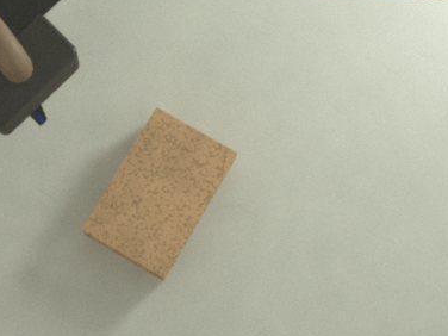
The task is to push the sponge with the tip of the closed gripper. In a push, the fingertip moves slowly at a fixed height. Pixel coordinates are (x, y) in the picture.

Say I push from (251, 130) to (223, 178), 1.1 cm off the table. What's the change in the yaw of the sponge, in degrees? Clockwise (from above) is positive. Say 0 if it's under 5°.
10
